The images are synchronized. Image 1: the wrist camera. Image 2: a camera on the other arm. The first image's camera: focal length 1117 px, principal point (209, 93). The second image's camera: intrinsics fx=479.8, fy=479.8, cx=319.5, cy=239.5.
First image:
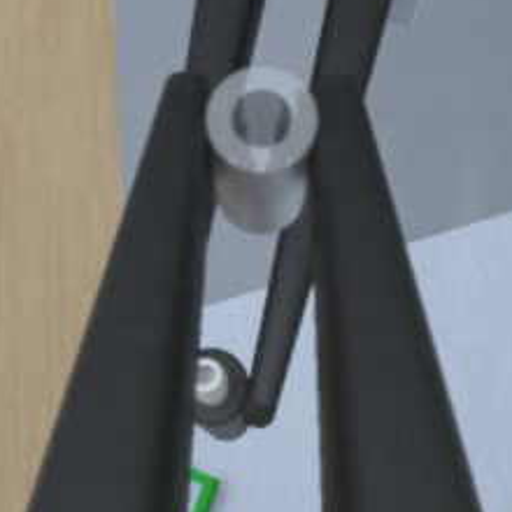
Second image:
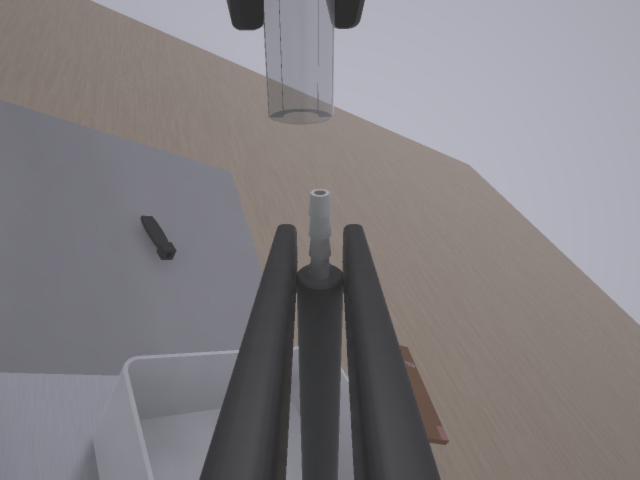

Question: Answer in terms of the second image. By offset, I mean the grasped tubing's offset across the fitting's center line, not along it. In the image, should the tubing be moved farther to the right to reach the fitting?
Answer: Yes
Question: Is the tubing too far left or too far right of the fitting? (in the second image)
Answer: left
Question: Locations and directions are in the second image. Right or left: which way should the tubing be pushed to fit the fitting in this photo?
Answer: It should be pushed to the right.
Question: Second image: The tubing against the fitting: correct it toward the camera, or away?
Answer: away
